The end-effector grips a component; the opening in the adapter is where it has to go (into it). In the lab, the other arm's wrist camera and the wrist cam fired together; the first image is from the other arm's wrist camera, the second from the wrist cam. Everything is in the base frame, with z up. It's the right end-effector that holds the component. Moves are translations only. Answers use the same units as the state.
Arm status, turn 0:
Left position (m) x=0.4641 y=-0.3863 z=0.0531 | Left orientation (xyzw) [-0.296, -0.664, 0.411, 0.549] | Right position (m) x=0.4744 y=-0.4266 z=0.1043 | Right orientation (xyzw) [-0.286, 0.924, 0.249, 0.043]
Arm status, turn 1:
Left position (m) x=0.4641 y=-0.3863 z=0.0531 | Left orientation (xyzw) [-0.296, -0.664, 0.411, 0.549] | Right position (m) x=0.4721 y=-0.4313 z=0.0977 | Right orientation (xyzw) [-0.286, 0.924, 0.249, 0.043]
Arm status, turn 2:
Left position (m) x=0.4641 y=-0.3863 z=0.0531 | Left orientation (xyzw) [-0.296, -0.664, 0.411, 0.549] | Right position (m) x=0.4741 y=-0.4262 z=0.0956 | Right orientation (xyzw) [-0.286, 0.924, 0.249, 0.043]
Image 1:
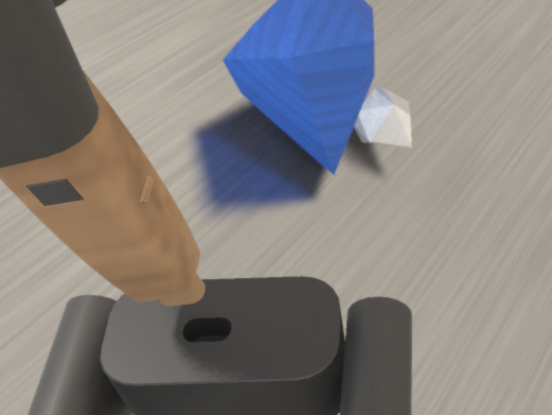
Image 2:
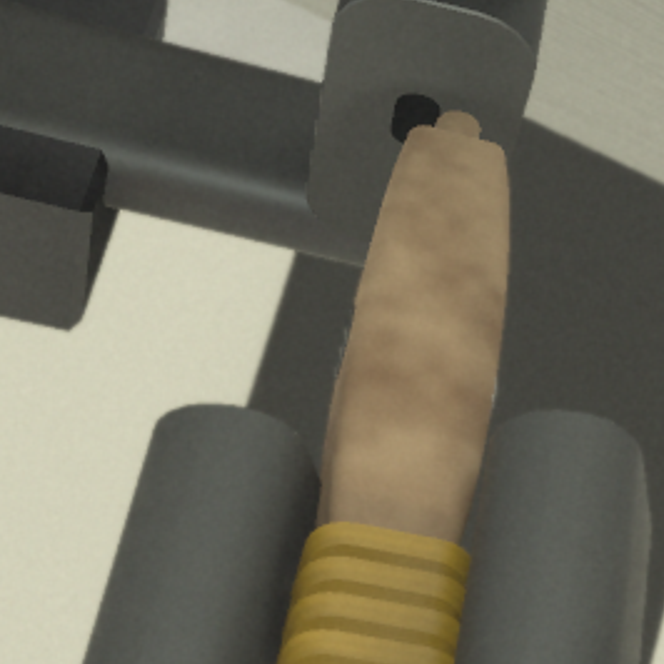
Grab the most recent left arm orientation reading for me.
[-0.296, -0.664, 0.411, 0.549]

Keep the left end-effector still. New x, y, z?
x=0.4641 y=-0.3863 z=0.0531
